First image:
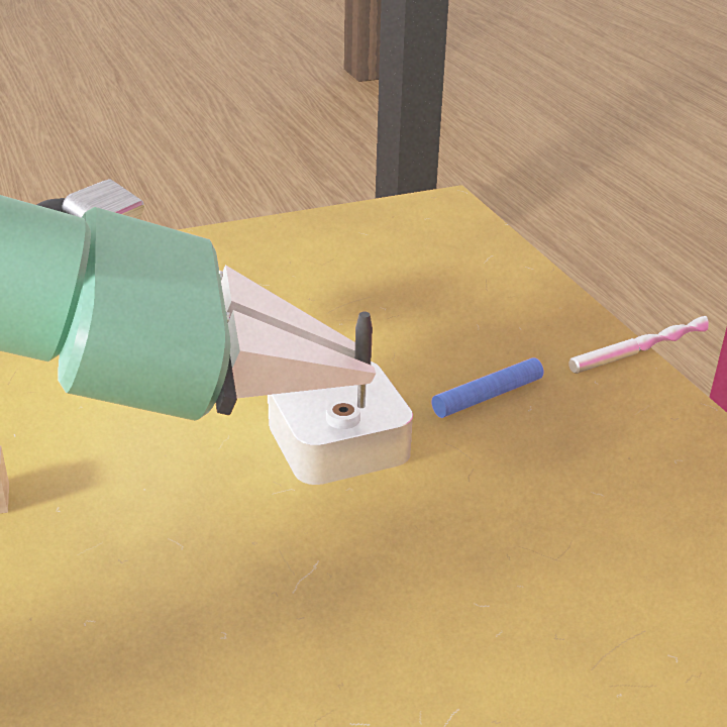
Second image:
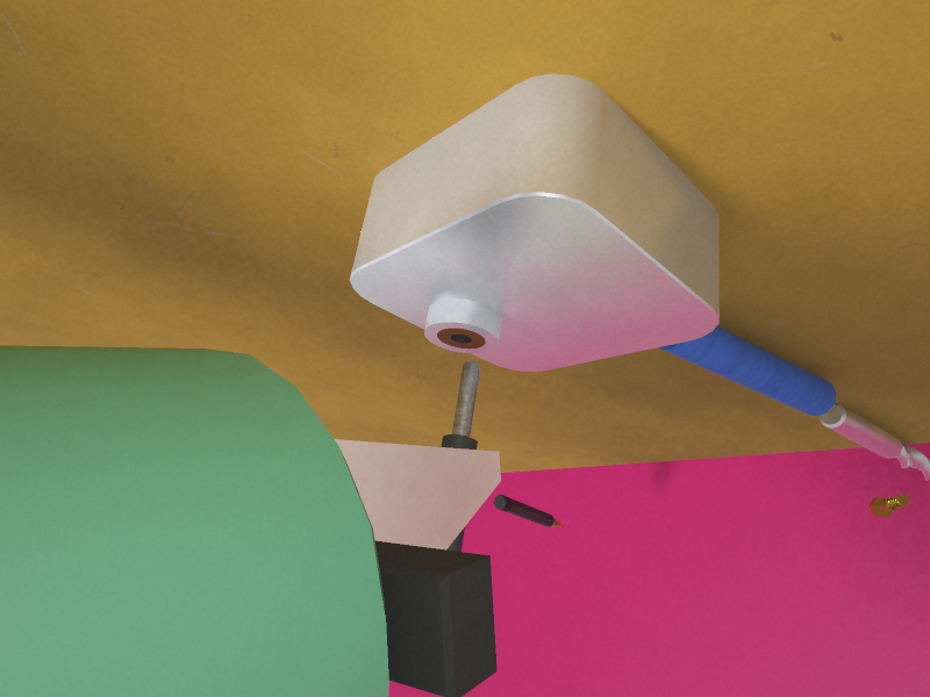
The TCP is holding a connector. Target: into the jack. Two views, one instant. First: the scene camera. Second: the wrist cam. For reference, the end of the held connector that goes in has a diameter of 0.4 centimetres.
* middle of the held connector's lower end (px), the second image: [472, 363]
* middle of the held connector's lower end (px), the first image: [361, 406]
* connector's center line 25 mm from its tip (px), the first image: [362, 363]
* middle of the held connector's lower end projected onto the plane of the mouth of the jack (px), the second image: [473, 354]
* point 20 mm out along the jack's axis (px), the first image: [344, 374]

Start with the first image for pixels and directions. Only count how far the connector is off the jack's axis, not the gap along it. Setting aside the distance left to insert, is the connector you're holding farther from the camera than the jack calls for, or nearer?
Nearer
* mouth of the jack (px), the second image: [461, 338]
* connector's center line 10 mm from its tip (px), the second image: [465, 404]
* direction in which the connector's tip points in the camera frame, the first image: [-0.03, 0.83, 0.56]
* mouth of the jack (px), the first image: [343, 409]
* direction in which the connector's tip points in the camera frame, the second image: [0.15, -0.92, 0.36]
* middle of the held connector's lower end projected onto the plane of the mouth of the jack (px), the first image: [361, 410]
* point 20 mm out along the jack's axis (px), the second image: [446, 426]

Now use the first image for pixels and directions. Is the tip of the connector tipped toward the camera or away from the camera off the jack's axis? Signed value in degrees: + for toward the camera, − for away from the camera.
-1
